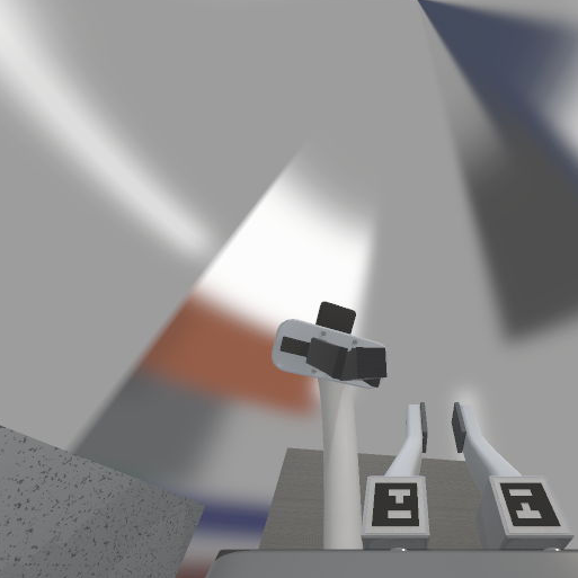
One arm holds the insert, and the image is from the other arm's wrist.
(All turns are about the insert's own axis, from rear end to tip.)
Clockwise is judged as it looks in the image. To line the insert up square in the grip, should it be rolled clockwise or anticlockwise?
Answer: clockwise
